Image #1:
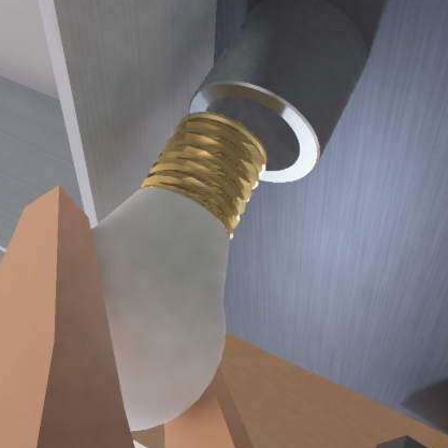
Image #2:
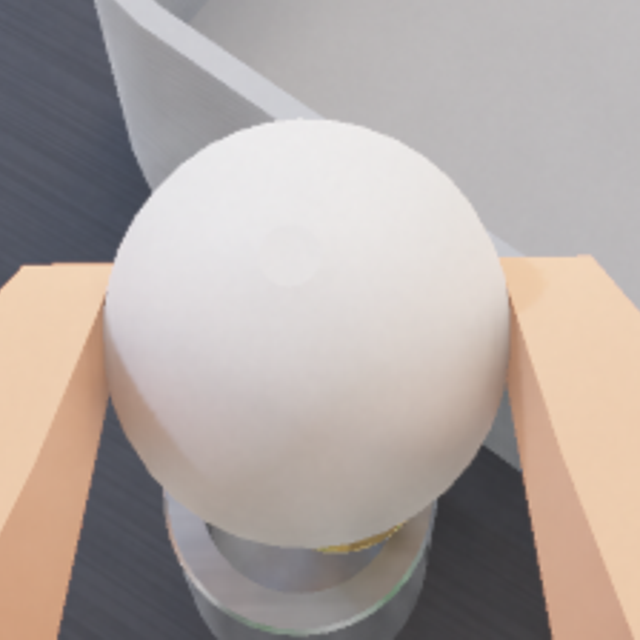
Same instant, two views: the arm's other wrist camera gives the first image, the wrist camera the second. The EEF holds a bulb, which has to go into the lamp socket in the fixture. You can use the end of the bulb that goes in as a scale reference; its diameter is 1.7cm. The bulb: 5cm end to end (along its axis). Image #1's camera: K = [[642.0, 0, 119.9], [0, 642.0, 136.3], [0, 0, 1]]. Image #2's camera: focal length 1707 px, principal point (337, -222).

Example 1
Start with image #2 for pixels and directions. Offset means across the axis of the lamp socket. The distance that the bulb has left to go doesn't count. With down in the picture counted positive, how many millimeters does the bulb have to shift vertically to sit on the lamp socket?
1 mm
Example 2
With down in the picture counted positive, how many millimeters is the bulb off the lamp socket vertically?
-1 mm
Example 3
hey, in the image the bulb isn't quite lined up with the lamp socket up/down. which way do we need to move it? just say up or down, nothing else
down
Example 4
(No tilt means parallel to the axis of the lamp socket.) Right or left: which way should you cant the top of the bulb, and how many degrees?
Right, 3 degrees
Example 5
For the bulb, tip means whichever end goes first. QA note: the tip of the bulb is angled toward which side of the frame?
Right
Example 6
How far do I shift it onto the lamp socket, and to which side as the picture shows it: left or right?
3 mm to the left
